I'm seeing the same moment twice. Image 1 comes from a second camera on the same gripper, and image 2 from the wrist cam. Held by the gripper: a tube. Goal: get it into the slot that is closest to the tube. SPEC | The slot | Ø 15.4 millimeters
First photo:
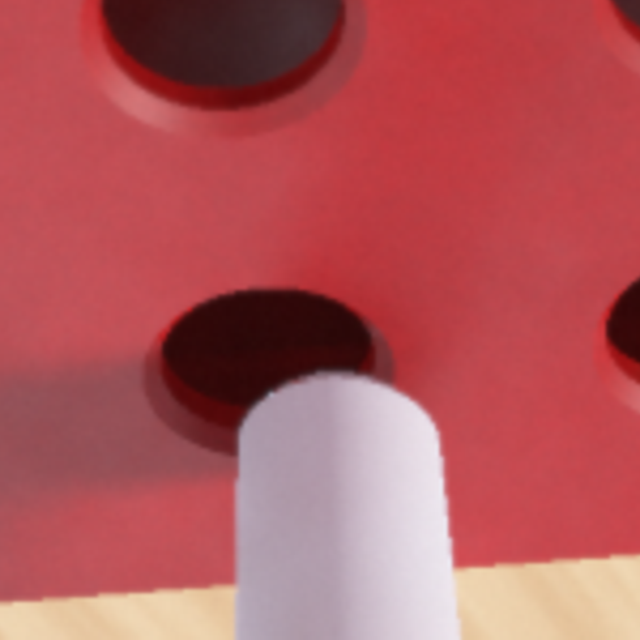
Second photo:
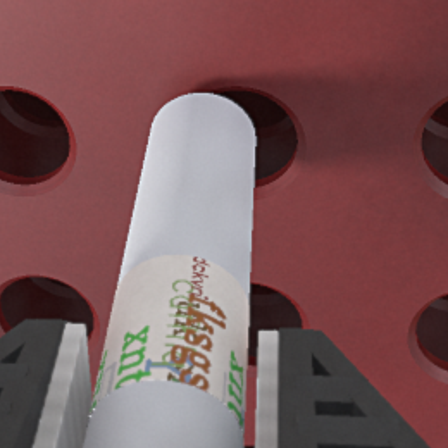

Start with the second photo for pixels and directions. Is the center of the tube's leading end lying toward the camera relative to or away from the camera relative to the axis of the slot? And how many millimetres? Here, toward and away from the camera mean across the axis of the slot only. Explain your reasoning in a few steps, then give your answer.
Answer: The second photo: tip at (203, 135), slot at (239, 145)
The first photo: tip at (337, 435), slot at (268, 376)
Let g be the gap along the axis, d the offset away from the second photo's camera, and s the offset to the right in the second photo
s ≈ -5.0 mm
In the second photo it looks -0.4 mm out along the axis: 0.51 g + 0.86 d + 0.03 s = -0.4
In the first photo it looks 3.9 mm out along the axis: 0.79 g - 0.6 d - 0.11 s = 3.9
Solving: g = 2.8 mm, d = -1.9 mm
So: 1.9 mm toward
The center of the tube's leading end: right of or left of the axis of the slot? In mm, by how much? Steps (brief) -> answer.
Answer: Tip at (203, 135), slot at (239, 145)
Gap along the axis ≈ 2.7 mm
Pushed straight in, it lands at (205, 124)
Its miss has a component of 37.5 px left
Scale that way ≈ 7.47 px/mm
Offset = 37.5 / 7.47 = 5.0 mm
So: 5.0 mm left
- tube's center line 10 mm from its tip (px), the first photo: (343, 573)
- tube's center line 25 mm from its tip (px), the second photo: (188, 253)
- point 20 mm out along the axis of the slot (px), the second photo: (224, 231)
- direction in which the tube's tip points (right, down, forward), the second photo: [0.09, -0.45, 0.89]
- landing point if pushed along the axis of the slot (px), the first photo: (334, 400)
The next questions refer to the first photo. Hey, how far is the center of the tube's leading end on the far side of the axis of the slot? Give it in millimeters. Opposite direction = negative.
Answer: +3.0
